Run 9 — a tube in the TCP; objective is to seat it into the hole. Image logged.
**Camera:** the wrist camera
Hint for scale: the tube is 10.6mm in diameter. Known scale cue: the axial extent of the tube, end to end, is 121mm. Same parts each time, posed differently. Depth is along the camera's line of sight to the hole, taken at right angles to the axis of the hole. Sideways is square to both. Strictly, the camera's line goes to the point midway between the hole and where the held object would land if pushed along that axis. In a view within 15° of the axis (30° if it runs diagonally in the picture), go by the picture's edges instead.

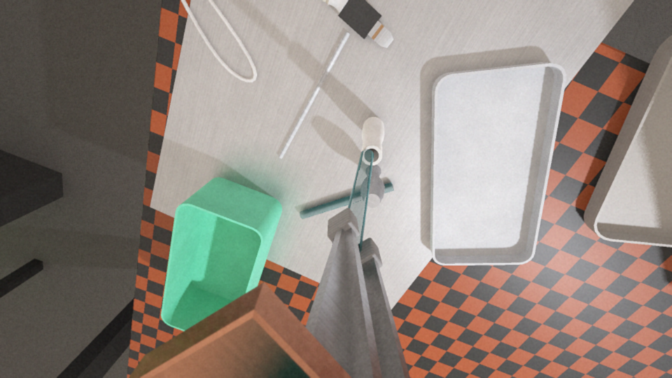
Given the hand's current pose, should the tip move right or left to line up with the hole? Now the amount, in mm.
right, 3.5 mm

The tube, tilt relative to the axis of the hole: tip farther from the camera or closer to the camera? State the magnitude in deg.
closer, 1°

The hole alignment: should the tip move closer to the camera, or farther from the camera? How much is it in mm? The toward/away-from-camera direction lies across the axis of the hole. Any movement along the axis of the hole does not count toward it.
farther, 2.2 mm
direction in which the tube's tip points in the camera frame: [0.15, -0.44, 0.89]

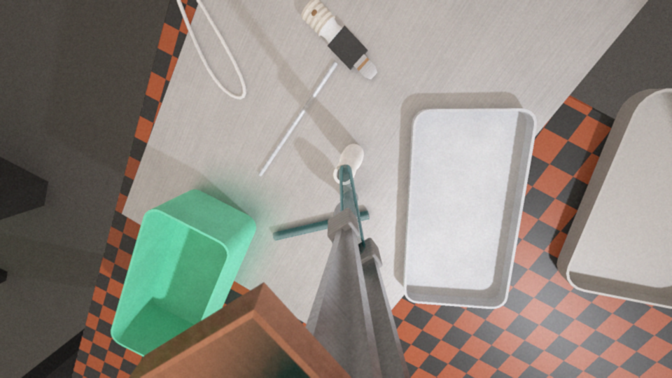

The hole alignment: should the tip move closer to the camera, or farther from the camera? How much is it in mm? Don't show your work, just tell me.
farther, 4.3 mm
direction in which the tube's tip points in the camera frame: [0.00, -0.33, 0.94]

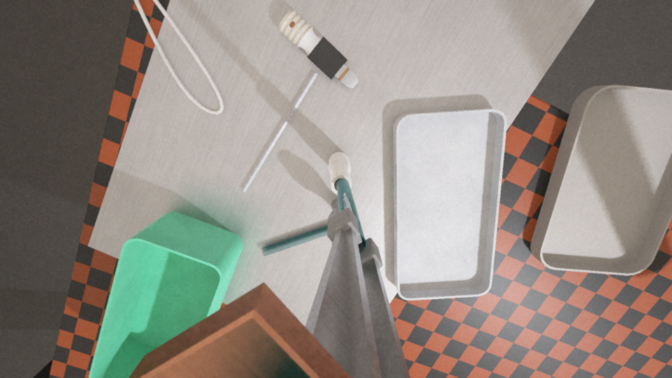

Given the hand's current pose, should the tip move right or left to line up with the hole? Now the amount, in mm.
left, 1.4 mm

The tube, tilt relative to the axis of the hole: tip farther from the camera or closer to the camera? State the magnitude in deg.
farther, 3°

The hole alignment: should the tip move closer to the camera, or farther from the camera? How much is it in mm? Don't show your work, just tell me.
farther, 0.7 mm
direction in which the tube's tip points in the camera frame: [-0.02, -0.23, 0.97]

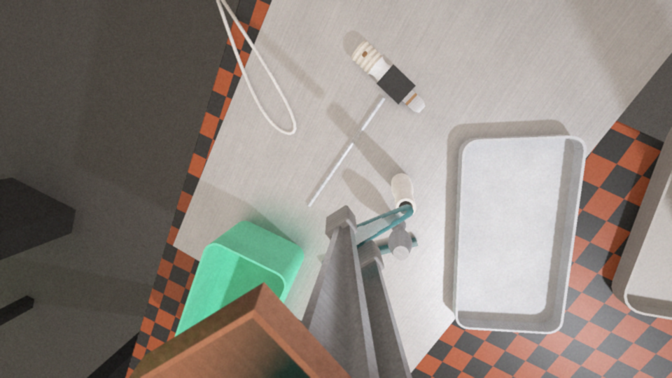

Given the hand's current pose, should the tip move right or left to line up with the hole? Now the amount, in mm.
left, 0.5 mm

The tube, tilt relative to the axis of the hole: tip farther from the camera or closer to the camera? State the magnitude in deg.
farther, 14°

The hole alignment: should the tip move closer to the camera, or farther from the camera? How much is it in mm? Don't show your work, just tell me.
farther, 2.4 mm
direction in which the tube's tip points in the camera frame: [0.44, -0.05, 0.90]
